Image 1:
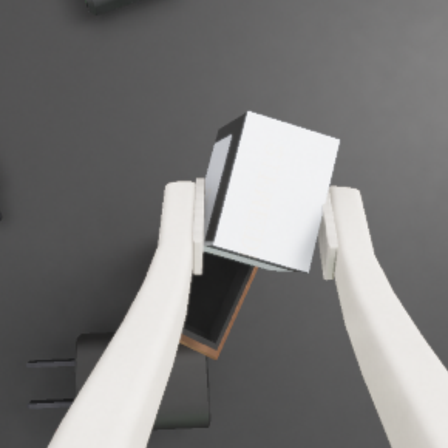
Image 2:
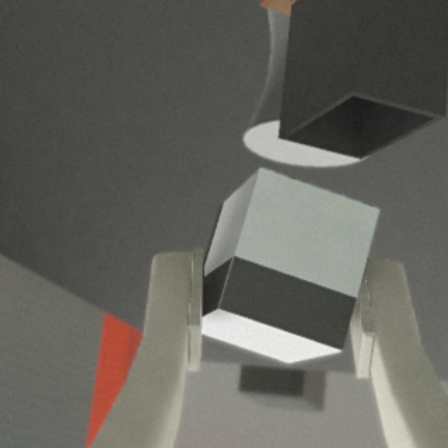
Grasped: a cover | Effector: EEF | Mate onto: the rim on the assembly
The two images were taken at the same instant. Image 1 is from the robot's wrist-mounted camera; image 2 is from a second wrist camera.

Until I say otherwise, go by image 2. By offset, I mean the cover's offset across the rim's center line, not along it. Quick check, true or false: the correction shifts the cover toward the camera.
True
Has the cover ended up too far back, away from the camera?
Yes
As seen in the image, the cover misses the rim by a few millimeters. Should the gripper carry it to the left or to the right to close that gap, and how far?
To the right, 7.1 mm
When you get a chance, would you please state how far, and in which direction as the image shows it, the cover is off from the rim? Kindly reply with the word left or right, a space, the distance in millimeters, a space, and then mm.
left 7.1 mm
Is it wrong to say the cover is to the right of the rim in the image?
Yes
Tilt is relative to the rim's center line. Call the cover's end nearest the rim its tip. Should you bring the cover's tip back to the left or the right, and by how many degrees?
The left, 10°
